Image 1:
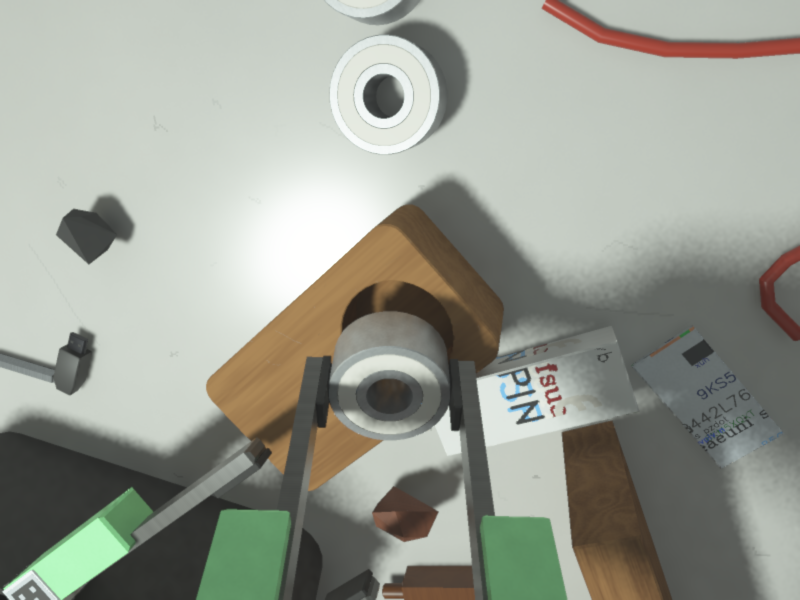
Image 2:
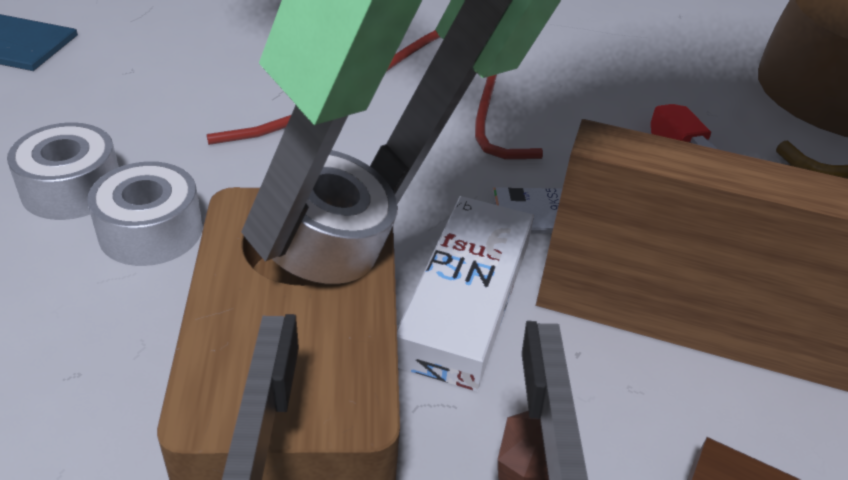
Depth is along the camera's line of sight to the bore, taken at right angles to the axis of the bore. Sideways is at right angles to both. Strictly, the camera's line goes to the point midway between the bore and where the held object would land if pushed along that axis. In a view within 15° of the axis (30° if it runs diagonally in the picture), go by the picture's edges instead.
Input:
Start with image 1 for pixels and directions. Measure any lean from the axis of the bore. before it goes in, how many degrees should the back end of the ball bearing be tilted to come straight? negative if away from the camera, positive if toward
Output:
+6.8°

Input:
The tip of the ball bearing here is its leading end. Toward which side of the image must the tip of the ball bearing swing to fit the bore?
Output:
Right

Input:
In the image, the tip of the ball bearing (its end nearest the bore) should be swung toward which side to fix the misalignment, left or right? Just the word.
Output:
right

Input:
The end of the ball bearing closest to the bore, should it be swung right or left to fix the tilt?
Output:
It should be swung right.

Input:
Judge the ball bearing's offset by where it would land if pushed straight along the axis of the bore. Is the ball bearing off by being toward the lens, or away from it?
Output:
Away from the lens, 5.3 mm.

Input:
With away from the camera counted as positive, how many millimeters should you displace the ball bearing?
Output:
-5.3 mm
